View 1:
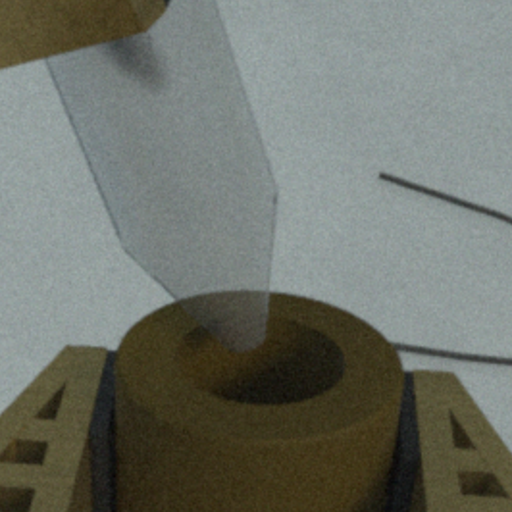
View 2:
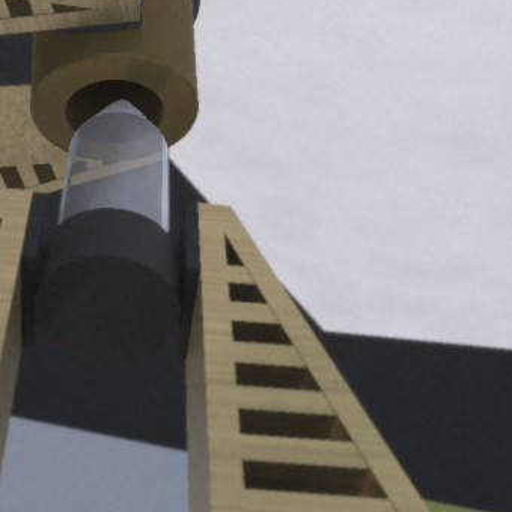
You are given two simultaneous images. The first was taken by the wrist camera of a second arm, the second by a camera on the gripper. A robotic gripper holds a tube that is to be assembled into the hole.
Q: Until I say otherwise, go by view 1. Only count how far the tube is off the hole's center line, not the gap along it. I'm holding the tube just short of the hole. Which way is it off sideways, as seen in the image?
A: Left.
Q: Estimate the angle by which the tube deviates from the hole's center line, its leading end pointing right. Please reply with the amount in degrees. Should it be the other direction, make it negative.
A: 21
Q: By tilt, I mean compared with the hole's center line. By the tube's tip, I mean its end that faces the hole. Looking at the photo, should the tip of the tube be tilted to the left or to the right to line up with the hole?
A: To the left.
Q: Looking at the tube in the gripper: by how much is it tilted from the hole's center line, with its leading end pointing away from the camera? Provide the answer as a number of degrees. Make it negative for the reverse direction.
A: -1
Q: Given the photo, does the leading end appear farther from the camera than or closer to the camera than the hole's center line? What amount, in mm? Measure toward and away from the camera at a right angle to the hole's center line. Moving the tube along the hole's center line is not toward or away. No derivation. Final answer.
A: farther, 2 mm
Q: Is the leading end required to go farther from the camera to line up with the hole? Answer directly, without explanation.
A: no
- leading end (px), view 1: (245, 341)
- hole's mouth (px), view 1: (260, 357)
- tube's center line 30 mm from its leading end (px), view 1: (141, 62)
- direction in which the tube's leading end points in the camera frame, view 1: [0.31, 0.79, 0.53]
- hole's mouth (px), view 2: (114, 113)
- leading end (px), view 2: (122, 109)
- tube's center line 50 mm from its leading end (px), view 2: (107, 300)
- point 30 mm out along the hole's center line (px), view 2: (115, 260)
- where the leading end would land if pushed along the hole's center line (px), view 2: (122, 106)
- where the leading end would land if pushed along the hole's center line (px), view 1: (245, 348)
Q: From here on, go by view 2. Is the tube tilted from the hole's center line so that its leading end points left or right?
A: right
